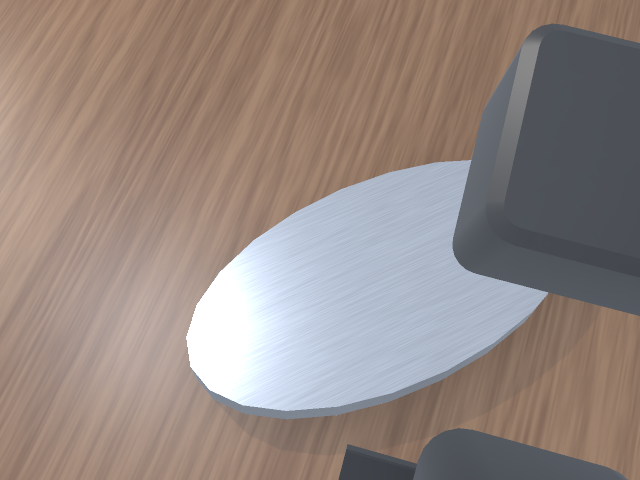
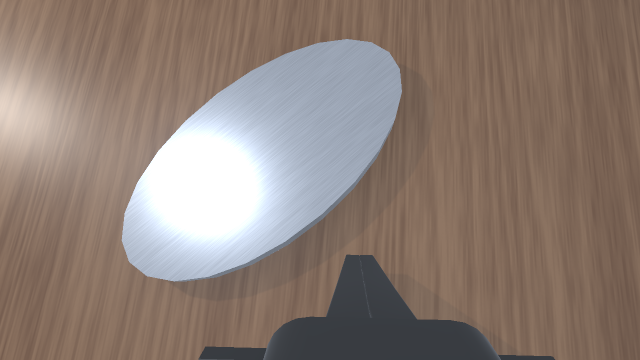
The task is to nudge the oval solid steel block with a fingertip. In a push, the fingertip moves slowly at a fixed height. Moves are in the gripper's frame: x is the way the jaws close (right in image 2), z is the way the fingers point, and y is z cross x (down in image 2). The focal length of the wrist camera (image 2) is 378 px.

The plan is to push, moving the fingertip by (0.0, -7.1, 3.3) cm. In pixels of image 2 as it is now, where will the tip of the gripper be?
(358, 107)

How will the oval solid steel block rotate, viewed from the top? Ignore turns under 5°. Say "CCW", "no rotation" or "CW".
CCW
